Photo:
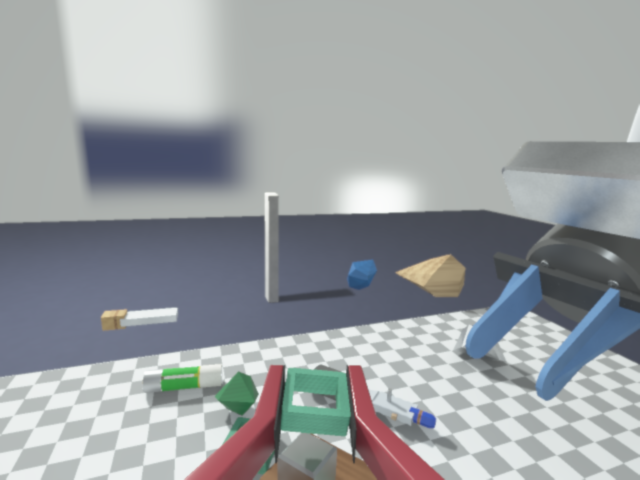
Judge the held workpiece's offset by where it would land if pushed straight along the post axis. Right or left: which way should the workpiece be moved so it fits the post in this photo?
left

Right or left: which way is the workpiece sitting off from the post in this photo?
right

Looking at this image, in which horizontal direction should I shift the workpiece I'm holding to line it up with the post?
To the left.

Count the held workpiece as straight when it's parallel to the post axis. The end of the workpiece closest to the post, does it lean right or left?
It leans left.

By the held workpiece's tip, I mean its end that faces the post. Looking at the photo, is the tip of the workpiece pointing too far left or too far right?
It's pointing too far left.

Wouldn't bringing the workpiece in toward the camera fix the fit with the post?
Yes

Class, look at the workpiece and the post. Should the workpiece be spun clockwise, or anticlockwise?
clockwise

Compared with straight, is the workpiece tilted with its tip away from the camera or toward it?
It's tilted with its tip away from the camera.
